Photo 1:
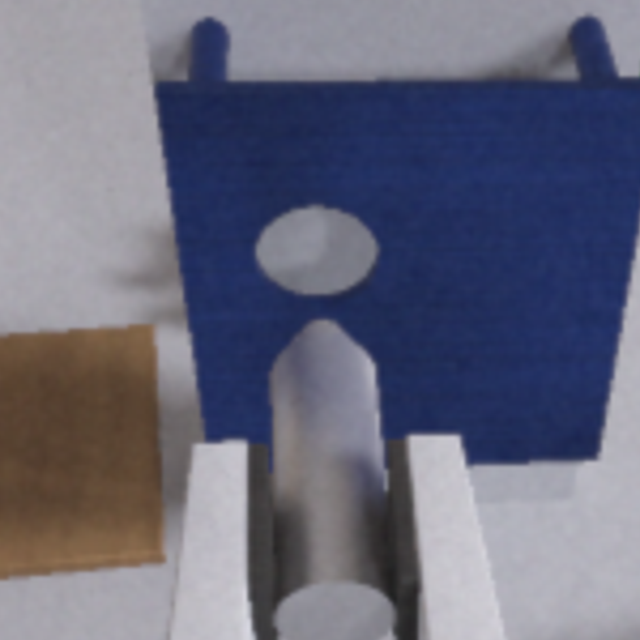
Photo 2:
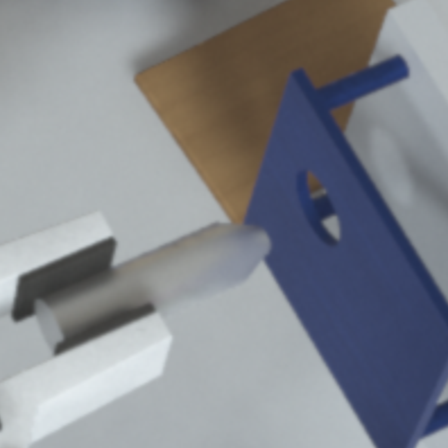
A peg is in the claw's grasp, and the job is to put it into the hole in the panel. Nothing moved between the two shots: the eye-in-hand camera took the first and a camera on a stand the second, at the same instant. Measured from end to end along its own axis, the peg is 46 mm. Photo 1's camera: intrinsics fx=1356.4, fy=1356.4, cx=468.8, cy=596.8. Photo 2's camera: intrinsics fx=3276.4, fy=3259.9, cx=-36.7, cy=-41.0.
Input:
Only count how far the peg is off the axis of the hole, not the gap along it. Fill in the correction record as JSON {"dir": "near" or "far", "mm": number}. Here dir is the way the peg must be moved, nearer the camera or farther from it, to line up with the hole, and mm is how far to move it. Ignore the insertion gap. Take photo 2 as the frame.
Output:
{"dir": "near", "mm": 3.0}

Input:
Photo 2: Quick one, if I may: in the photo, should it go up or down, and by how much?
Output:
Up, 1.2 mm

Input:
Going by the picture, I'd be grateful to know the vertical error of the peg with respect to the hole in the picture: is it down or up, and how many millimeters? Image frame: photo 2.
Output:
Down, 1.2 mm
